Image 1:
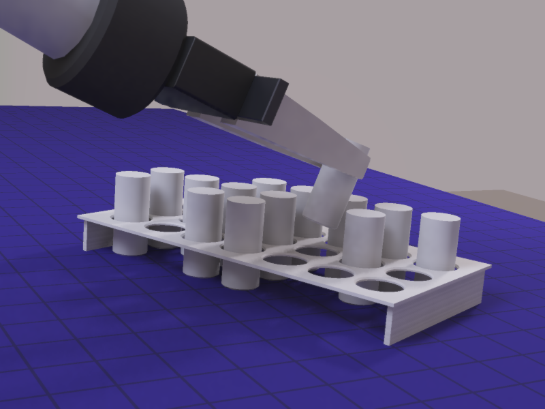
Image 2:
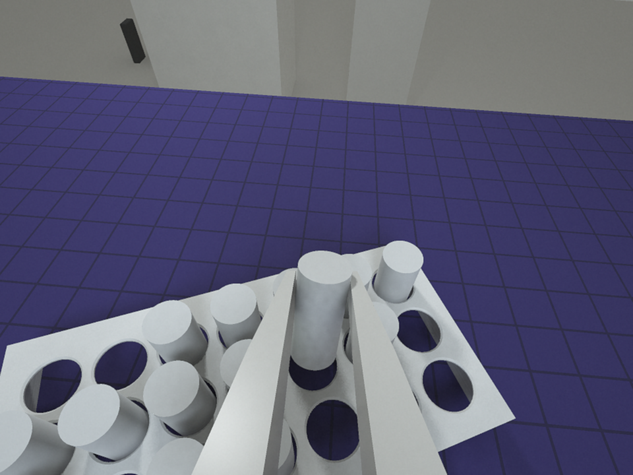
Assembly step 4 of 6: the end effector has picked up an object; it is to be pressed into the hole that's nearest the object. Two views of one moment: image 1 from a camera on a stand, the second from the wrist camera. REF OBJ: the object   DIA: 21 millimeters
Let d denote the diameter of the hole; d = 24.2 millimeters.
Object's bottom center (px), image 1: [318, 222]
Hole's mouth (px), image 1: [316, 250]
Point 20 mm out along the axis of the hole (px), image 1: [319, 215]
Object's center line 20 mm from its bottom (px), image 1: [332, 189]
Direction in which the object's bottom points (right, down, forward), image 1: [-0.38, 0.92, 0.08]
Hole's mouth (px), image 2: [312, 364]
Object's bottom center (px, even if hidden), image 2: [313, 351]
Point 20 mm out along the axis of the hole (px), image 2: [313, 348]
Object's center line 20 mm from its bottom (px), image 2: [317, 320]
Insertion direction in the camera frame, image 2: [-0.03, 0.64, 0.77]
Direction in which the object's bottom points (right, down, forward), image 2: [-0.11, 0.85, 0.52]
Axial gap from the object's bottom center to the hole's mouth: 1.57 cm
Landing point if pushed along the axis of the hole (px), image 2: [312, 364]
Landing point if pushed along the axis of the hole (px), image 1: [316, 250]
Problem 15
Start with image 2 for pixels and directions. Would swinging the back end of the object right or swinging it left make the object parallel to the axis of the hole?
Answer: Left
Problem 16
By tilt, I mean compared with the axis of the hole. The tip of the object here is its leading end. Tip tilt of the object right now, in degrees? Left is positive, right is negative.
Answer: +4°
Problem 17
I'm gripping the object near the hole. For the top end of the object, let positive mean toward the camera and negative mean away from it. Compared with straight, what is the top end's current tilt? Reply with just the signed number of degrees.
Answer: -19
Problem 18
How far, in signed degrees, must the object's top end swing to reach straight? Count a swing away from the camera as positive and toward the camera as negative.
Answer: -19°
